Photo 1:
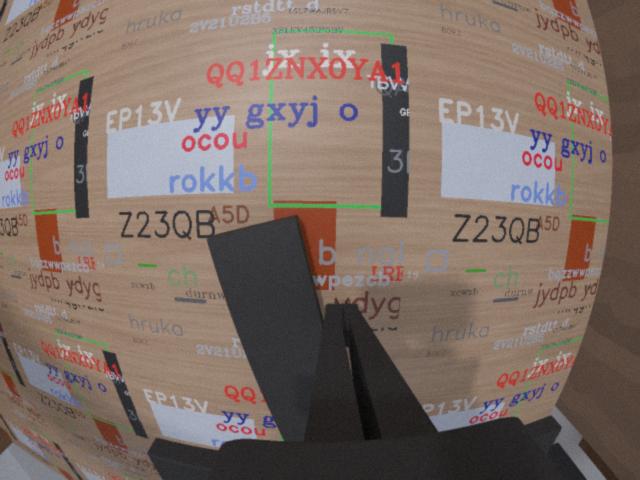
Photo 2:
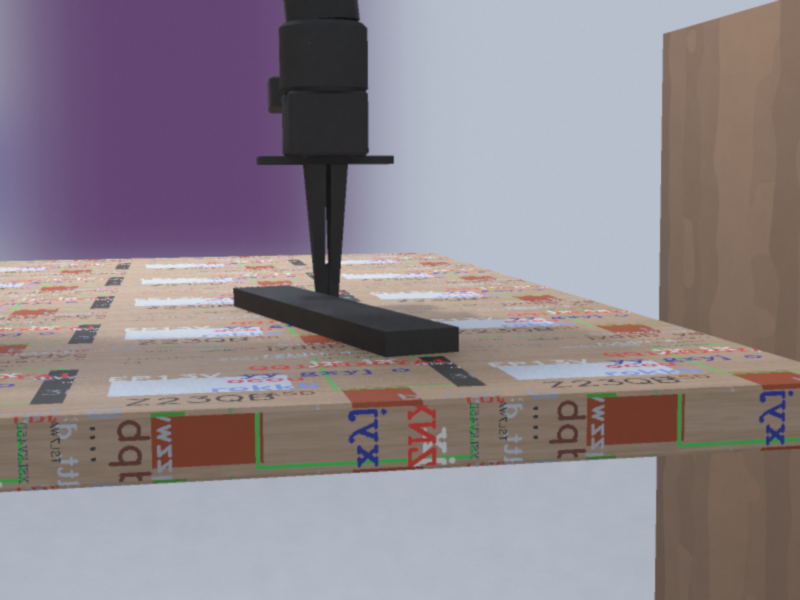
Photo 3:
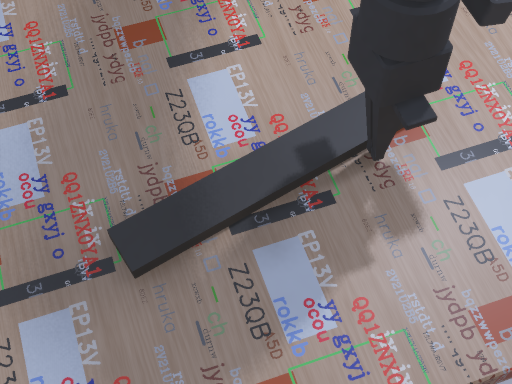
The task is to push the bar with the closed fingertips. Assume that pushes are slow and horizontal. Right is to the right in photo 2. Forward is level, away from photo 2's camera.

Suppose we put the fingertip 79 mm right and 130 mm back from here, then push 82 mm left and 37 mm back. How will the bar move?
It slides, and turns clockwise by about 25° (seen from above).
